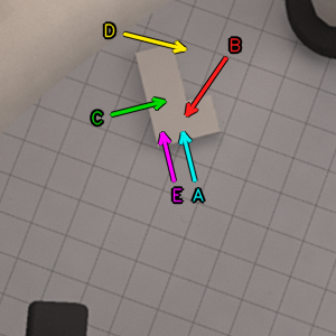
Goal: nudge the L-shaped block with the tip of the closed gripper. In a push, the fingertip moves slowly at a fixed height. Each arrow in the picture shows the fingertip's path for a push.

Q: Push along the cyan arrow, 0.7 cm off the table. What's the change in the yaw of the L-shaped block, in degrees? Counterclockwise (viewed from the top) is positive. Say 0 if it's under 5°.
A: 0

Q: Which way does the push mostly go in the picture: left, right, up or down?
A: up

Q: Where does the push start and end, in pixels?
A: From (194, 180) to (183, 133)
